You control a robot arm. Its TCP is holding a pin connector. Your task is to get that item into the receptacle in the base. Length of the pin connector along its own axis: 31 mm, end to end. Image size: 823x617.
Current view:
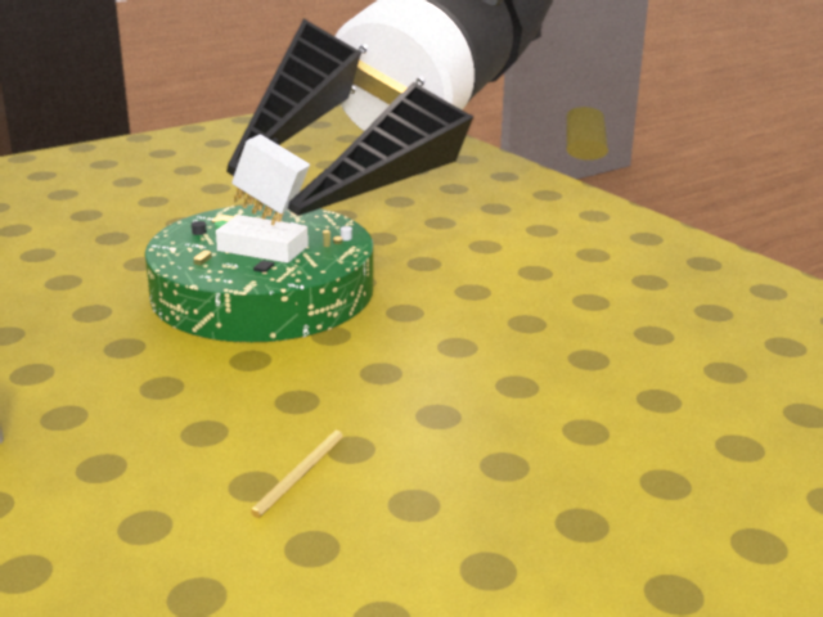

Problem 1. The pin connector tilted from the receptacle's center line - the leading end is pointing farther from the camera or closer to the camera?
Farther
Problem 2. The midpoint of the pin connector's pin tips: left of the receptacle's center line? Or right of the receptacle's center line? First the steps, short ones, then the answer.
Leading end at [256, 211], receptacle at [261, 228]
Gap along the axis ≈ 6.4 mm
Pushed straight in, it lands at [257, 224]
Its miss has a component of 4.3 px left
Scale that way ≈ 2.26 px/mm
Offset = 4.3 / 2.26 = 1.9 mm
=> Left
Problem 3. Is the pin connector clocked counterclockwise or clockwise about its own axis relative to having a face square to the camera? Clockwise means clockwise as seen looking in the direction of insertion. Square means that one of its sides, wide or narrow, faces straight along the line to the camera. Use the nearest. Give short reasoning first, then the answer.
Across its leading end, its midline runs from [236, 198] to [277, 223]
Square to the camera, that would run from [233, 202] to [280, 220]
So it's rolled about 22° clockwise
=> Clockwise
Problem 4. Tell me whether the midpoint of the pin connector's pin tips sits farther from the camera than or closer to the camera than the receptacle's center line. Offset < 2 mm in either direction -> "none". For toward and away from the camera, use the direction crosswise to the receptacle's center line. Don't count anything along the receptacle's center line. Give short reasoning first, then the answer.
Leading end at [256, 211], receptacle at [261, 228]
Gap along the axis ≈ 6.4 mm
Pushed straight in, it lands at [257, 224]
Its miss has a component of 3.8 px farther from the camera
Scale that way ≈ 0.84 px/mm
Offset = 3.8 / 0.84 = 4.5 mm
=> Farther
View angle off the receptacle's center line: 68 degrees
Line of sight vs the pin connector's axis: 60 degrees
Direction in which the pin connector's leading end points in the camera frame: [-0.38, 0.77, 0.51]
